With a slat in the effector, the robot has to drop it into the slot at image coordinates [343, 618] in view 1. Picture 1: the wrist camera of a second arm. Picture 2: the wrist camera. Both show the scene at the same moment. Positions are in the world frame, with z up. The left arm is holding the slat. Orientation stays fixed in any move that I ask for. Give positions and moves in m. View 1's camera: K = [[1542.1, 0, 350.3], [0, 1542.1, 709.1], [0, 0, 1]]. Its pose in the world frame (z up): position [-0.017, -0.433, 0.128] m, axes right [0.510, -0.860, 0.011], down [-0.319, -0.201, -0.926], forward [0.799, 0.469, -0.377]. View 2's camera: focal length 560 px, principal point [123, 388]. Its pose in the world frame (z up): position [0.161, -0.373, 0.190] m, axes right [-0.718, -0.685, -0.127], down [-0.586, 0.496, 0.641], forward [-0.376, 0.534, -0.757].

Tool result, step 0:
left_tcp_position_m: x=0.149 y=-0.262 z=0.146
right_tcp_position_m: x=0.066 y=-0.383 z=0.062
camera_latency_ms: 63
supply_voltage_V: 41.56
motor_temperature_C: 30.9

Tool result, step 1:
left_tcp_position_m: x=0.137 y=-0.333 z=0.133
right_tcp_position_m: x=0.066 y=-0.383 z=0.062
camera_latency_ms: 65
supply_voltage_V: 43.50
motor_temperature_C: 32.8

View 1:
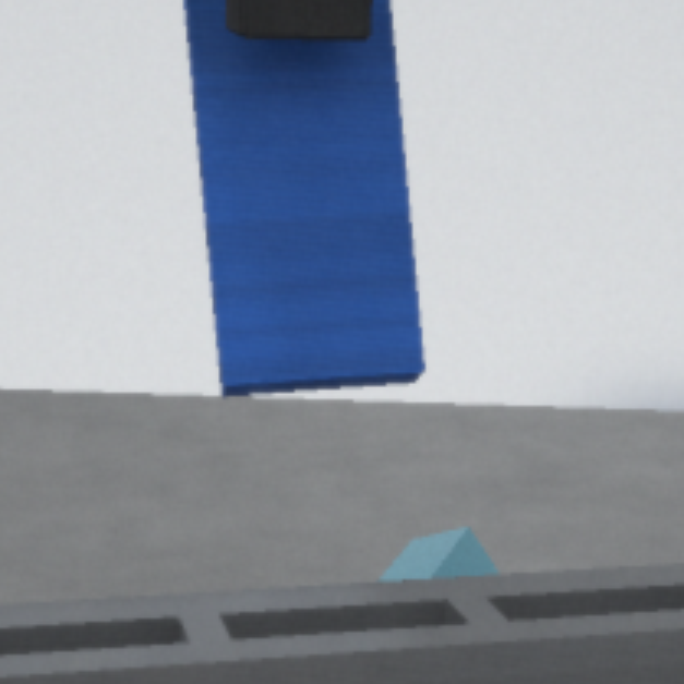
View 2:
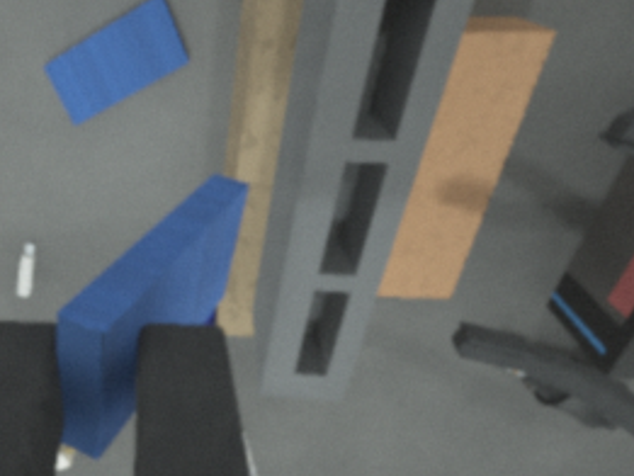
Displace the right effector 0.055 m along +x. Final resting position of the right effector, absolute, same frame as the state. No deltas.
x=0.121 y=-0.383 z=0.062
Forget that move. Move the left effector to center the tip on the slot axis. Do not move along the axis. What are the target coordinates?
x=0.116 y=-0.349 z=0.133
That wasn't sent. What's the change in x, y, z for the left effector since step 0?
x=-0.012 y=-0.071 z=-0.013
